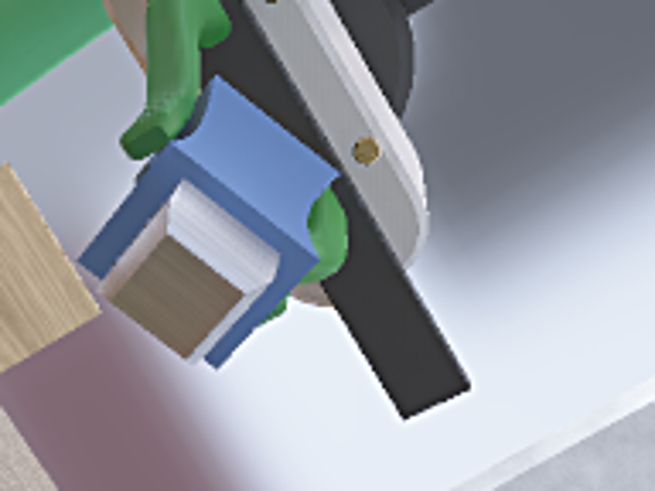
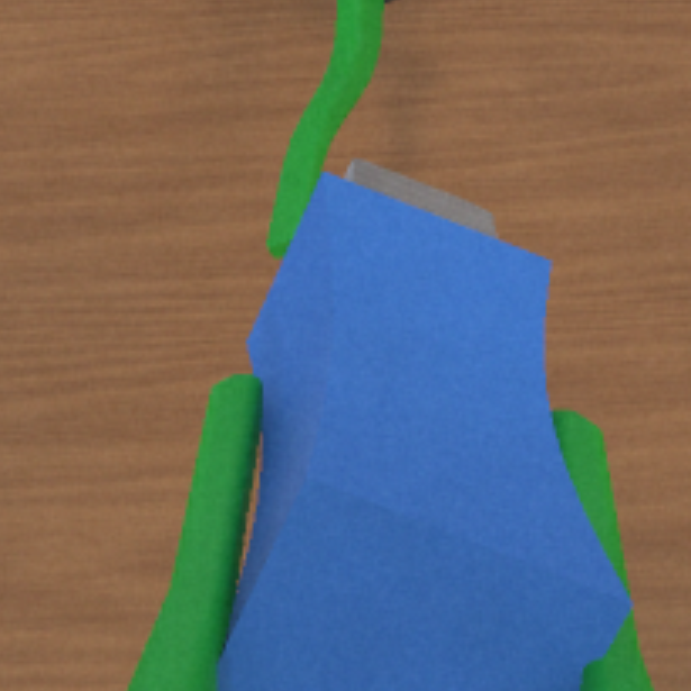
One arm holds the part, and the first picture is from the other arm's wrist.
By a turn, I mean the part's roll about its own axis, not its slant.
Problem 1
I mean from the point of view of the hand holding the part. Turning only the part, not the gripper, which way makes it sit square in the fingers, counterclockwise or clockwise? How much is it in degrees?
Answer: 20° counterclockwise
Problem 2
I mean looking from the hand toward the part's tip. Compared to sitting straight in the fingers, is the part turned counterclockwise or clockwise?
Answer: Clockwise
